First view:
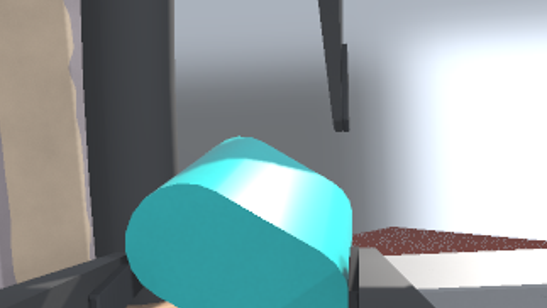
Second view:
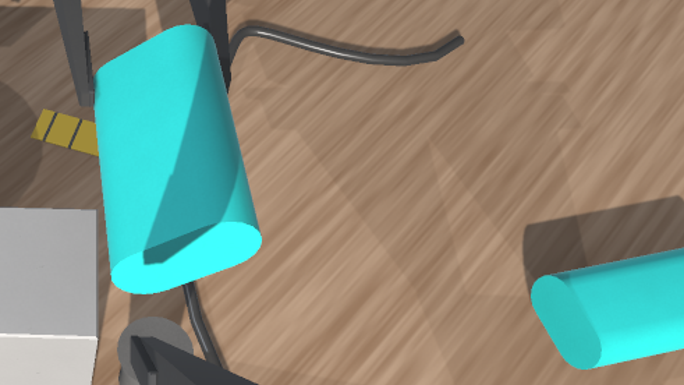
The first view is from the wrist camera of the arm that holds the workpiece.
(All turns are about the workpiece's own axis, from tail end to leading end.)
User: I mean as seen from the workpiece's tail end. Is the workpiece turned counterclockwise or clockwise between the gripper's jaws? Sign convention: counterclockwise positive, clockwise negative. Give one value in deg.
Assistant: -32

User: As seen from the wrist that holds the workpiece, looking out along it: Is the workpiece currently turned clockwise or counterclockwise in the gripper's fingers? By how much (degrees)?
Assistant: clockwise, 32 degrees
